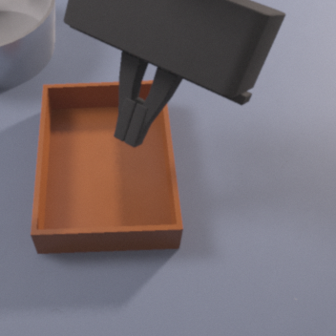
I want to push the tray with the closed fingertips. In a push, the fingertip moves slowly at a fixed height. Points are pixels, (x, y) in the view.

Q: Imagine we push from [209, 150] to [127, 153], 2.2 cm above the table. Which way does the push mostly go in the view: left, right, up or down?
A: left

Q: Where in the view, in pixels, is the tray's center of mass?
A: [106, 164]

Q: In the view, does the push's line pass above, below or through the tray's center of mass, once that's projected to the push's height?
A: Through it

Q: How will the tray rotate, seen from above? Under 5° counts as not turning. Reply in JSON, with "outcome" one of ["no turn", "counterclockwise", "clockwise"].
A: {"outcome": "no turn"}
